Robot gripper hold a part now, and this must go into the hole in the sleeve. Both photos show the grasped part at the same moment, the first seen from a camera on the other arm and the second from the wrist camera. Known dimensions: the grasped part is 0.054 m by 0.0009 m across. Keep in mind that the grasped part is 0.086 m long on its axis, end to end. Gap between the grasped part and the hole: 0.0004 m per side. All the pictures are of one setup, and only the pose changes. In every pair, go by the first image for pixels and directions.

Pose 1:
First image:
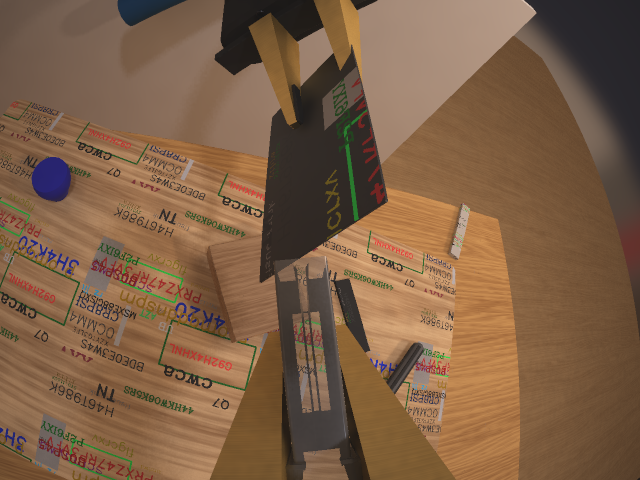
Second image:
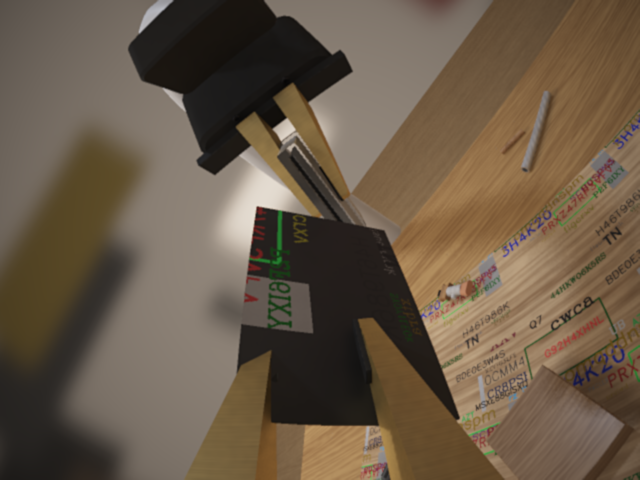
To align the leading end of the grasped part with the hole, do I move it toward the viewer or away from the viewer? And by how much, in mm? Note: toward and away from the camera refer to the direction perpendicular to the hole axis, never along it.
1 mm away

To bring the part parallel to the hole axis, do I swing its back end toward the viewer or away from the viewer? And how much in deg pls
10.8° toward

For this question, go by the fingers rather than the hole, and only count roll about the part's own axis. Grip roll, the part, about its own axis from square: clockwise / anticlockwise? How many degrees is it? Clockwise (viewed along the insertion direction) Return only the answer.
18.8° clockwise

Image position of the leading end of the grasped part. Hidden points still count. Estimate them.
(311, 249)

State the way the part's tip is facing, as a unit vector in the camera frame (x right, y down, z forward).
[0.04, 0.85, -0.53]

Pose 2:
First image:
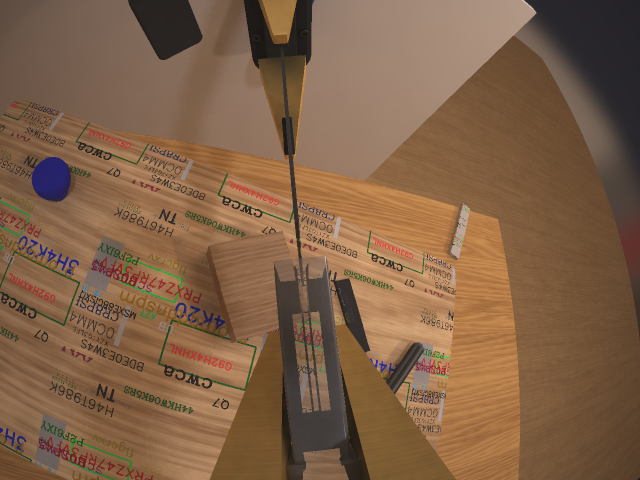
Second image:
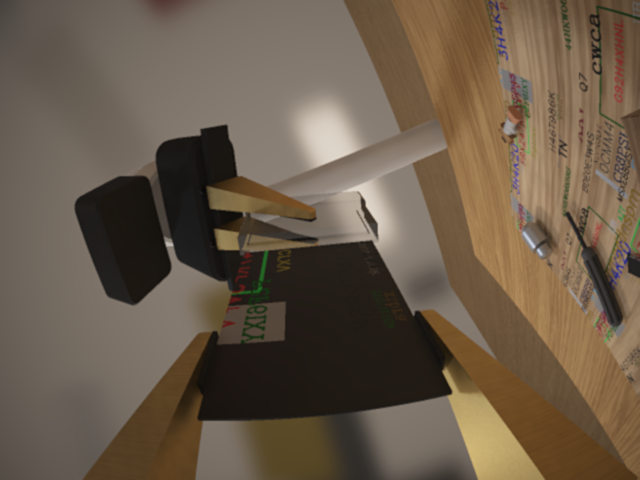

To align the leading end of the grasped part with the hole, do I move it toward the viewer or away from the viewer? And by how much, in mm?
0 mm

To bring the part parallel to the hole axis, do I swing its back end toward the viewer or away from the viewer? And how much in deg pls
0.2° toward

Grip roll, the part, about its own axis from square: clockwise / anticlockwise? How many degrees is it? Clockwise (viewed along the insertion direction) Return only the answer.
0.0°

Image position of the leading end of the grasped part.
(300, 263)

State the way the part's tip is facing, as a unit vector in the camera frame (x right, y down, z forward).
[0.11, 0.93, -0.36]

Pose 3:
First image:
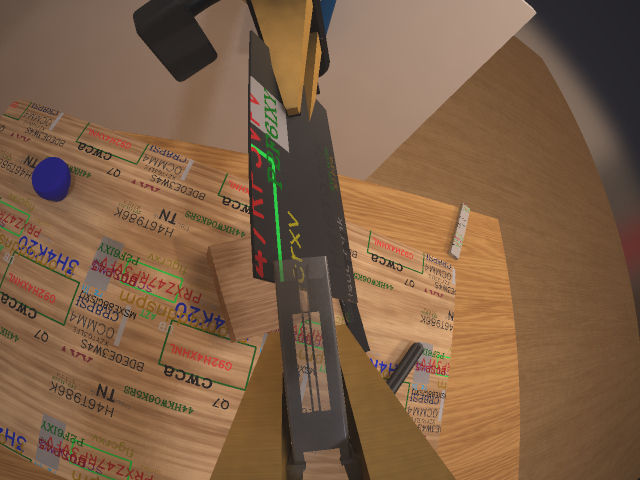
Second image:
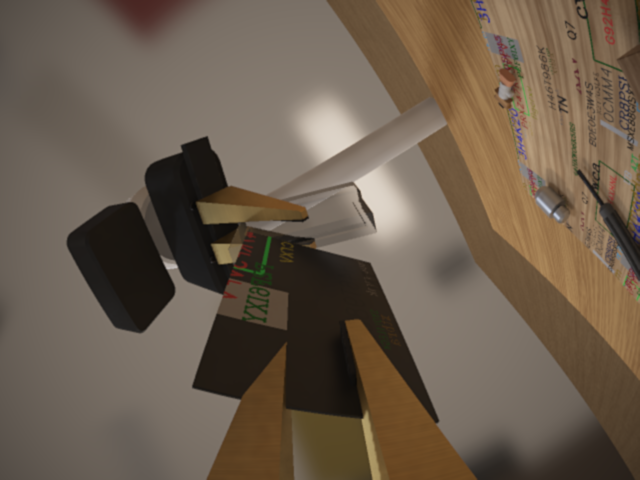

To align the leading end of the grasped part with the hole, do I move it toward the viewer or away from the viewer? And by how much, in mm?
3 mm toward

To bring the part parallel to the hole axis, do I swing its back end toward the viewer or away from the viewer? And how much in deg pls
0.2° away

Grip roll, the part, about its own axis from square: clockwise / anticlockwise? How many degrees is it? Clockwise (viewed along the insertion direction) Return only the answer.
21.4° clockwise

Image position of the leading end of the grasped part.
(318, 294)

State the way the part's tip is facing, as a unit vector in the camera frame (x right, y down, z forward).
[0.12, 0.93, -0.35]

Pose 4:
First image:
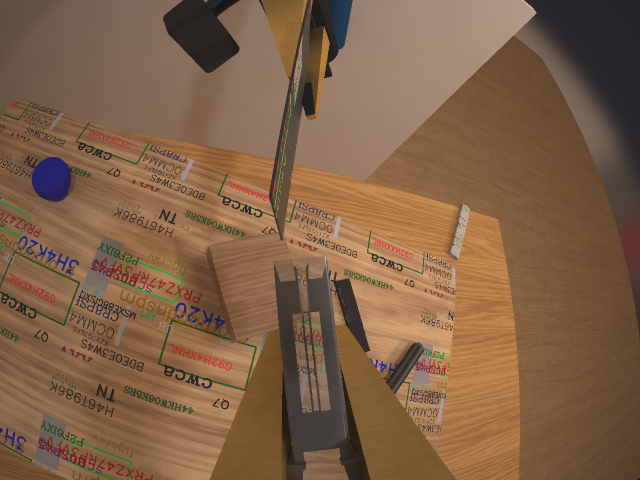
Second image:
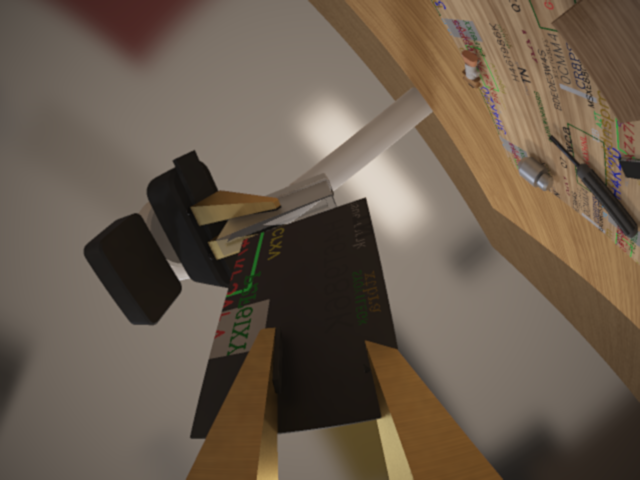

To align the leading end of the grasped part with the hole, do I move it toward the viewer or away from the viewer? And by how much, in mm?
16 mm toward

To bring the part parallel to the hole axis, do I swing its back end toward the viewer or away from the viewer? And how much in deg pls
9.2° away

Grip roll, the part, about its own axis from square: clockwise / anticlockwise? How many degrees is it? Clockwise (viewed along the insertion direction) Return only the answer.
18.7° anticlockwise

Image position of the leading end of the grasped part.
(277, 223)

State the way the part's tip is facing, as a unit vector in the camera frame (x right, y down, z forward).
[-0.11, 0.97, -0.22]

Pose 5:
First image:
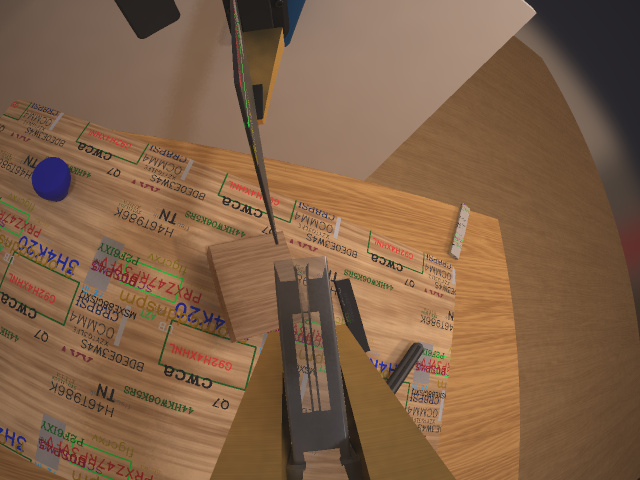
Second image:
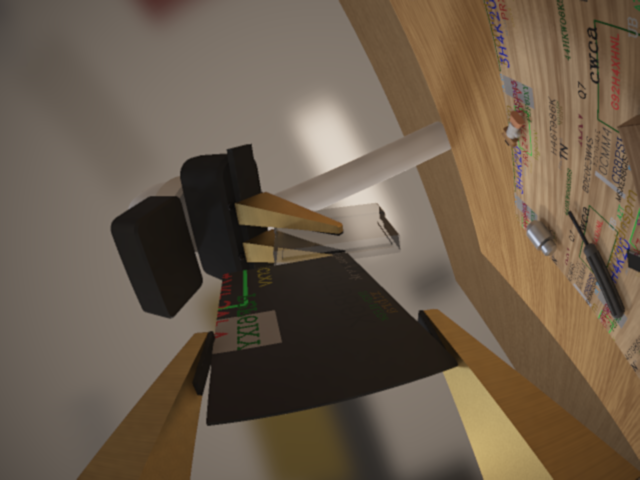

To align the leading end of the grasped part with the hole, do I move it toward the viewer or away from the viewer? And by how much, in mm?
24 mm away

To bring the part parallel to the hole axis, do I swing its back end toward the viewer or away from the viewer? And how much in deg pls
9.5° toward

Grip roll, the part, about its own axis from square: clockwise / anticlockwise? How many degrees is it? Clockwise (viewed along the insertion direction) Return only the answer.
1.4° anticlockwise

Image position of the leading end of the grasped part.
(261, 185)

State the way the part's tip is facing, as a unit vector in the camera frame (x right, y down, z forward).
[0.22, 0.84, -0.49]
